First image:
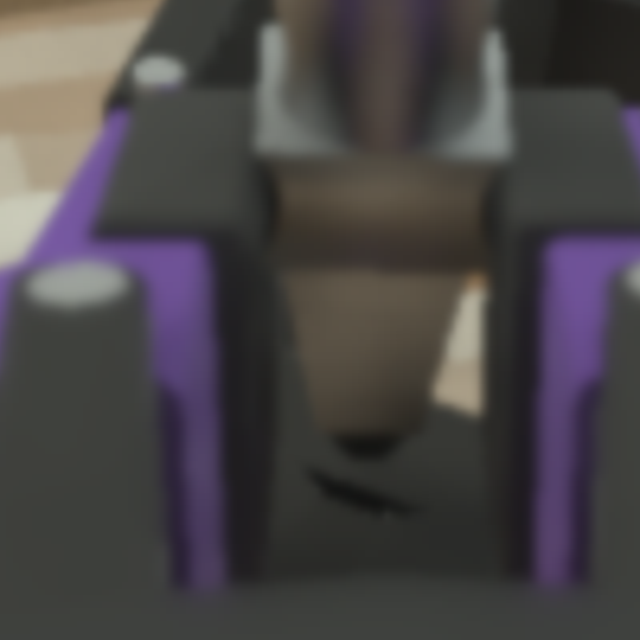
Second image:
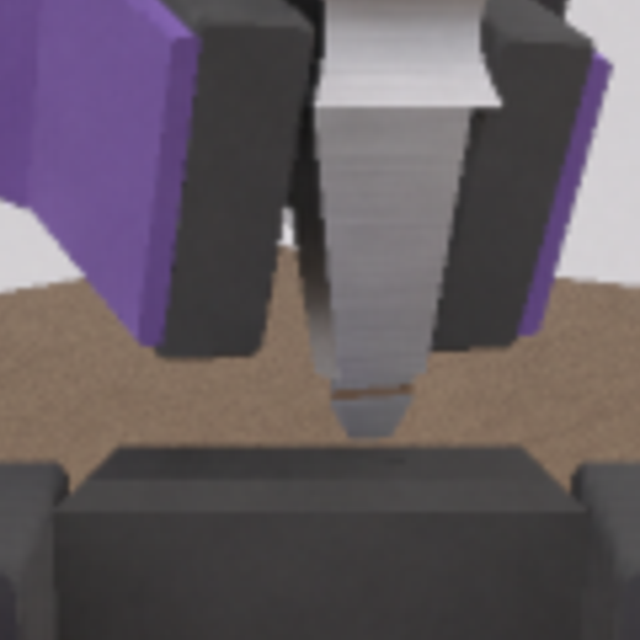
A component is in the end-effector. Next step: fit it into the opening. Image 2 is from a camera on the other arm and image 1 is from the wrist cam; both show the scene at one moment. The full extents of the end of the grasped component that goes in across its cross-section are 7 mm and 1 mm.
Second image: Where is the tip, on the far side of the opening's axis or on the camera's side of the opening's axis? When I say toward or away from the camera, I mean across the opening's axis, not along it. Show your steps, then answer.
The second image: tip at (369, 438), opening at (366, 460)
The first image: tip at (367, 457), opening at (357, 496)
Let g be the gap along the axis, d the offset away from the second image's camera, and s the offset to the right in the second image
s ≈ 0.2 mm
In the second image it looks 1.7 mm out along the axis: 0.99 g + 0.13 d = 1.7
In the first image it looks 2.8 mm out along the axis: 0.58 g - 0.72 d + 0.38 s = 2.8
Solving: g = 2.0 mm, d = -2.2 mm
Answer: Camera's side
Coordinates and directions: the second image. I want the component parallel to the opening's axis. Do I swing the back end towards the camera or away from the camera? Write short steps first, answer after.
If it were straight, the component would be seen about 83° from end-on
It's seen about 79° from end-on
Its back end leans 83 - 79 = 4° towards the camera, so its tip points away from the camera
Answer: Away
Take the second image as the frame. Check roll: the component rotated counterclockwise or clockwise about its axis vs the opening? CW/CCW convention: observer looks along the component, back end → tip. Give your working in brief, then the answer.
Across its tip, its midline runs from (349, 440) to (389, 436)
Matched to the opening, that would run from (347, 438) to (391, 438)
So it's rolled about 25° counterclockwise
Answer: Counterclockwise
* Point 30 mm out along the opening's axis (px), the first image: (351, 213)
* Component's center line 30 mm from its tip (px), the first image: (380, 143)
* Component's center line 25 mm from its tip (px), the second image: (372, 100)
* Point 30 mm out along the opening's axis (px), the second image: (368, 61)
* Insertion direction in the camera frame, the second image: [0.00, 0.97, 0.24]
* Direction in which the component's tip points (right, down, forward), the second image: [0.00, 0.95, 0.32]
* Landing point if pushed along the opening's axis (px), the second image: (369, 464)
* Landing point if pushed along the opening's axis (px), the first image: (367, 473)
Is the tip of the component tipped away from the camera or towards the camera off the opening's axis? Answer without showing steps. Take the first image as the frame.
Towards
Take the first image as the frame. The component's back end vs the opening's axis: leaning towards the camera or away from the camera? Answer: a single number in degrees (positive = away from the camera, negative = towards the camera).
+4
